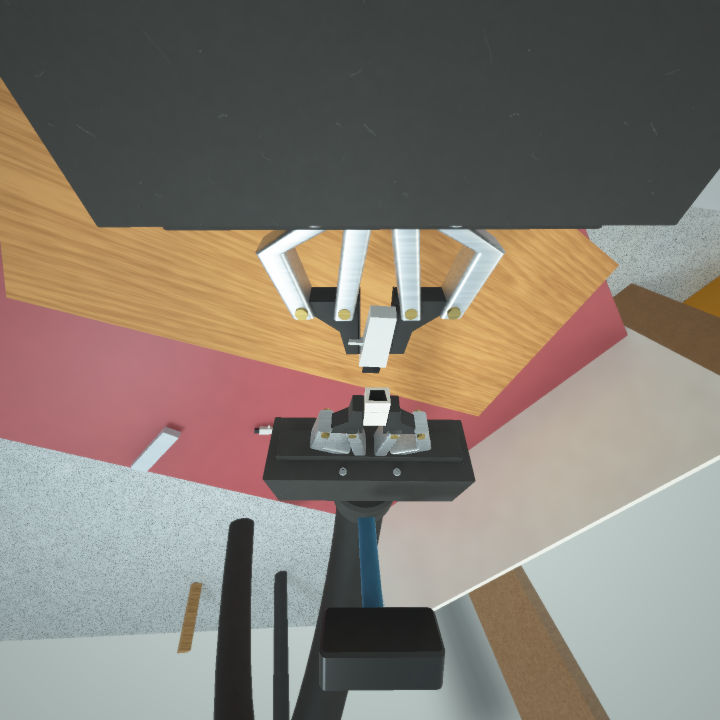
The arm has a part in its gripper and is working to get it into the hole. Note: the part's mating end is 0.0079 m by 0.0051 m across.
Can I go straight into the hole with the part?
Not yet. Swing the part's back end 4 degrees left and 7 degrees farther from the camera, pivoting on its leading end. Move the part 5.0 mm right and 6.3 mm closer to the camera. Then guide it straight in.
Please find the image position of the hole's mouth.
[377, 395]
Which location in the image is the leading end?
[370, 368]
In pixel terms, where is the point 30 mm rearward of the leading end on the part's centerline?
[379, 328]
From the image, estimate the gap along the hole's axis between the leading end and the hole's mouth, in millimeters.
12.1 mm
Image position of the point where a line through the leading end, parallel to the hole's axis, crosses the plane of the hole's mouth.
[368, 383]
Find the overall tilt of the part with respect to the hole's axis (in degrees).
8 degrees
